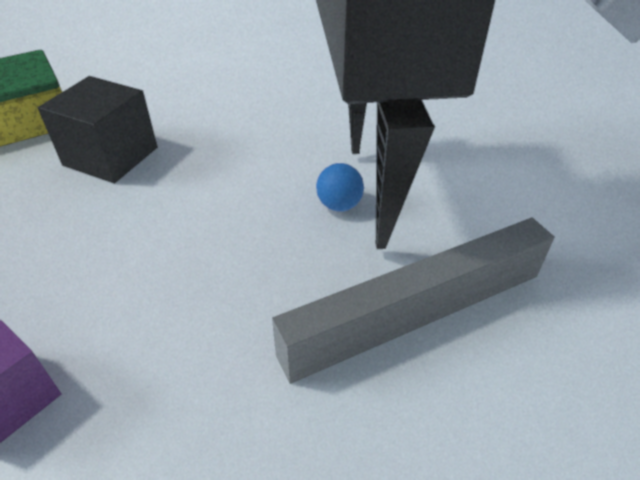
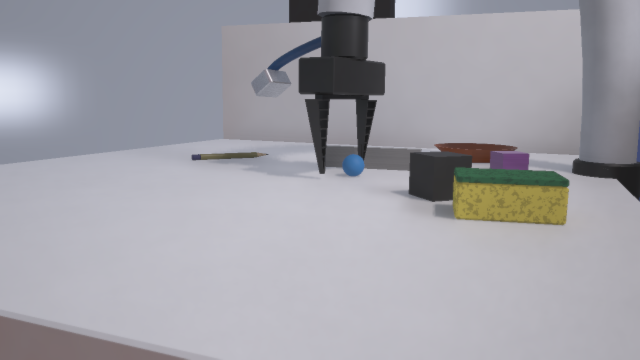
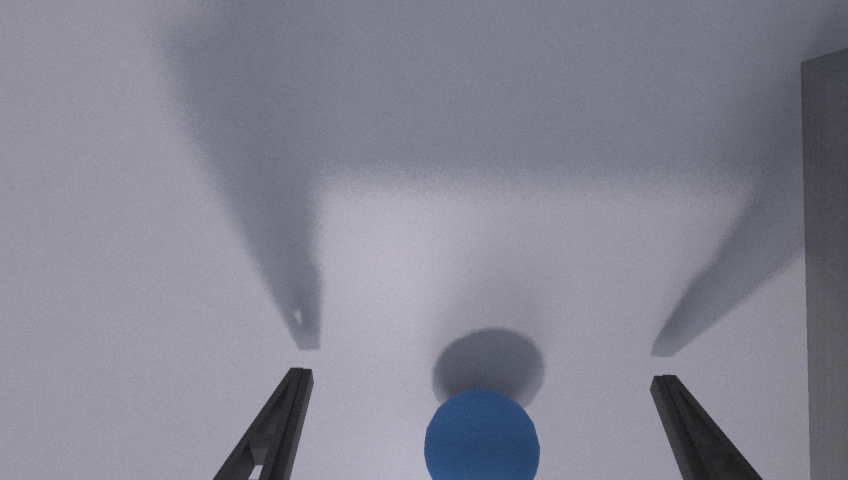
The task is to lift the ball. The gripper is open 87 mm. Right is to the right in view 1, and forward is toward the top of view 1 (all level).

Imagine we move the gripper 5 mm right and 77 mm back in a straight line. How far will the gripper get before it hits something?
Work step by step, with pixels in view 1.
Path of the gripper's tip: (366, 194) to (385, 287)
Height above the table: 7 mm to 7 mm
After 30 mm, a finger hits the bar at (406, 265).
Answer: About 30 mm
